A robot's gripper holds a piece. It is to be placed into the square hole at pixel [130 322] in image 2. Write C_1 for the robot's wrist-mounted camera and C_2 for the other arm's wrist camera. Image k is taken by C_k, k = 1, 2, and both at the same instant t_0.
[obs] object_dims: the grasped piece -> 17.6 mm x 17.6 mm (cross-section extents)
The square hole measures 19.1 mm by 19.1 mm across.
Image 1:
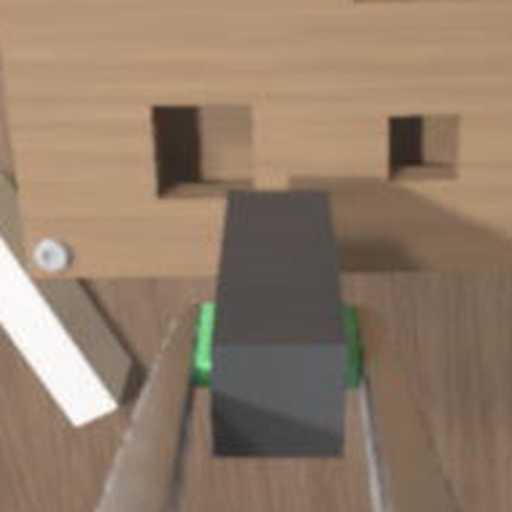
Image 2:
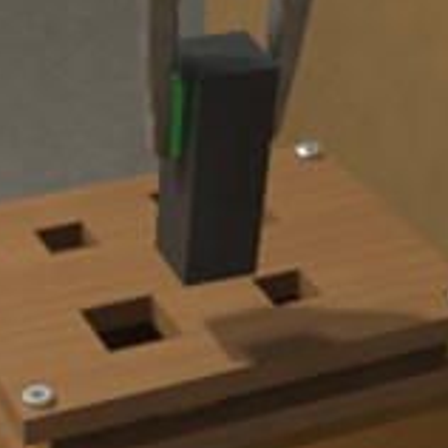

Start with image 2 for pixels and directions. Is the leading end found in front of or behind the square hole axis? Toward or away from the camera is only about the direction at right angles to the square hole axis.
In front
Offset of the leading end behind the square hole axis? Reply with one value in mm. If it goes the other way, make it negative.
-2
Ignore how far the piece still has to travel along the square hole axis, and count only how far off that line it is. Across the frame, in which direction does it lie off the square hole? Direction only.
right
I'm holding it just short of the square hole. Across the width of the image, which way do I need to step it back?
To the left.
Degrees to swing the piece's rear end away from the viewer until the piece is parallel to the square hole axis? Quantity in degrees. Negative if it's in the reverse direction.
1
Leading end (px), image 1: [278, 235]
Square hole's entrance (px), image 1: [203, 152]
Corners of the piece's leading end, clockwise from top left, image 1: [227, 189], [329, 189], [326, 279], [228, 279]
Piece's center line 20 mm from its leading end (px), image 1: [278, 292]
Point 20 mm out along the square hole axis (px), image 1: [193, 192]
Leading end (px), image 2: [205, 260]
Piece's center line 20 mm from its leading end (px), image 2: [212, 180]
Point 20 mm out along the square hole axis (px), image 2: [131, 247]
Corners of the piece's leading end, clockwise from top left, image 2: [154, 246], [225, 234], [256, 274], [184, 287]
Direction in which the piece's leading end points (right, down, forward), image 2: [-0.04, 0.72, 0.70]
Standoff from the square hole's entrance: 18 mm
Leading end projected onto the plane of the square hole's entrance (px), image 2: [201, 329]
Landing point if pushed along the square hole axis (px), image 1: [279, 194]
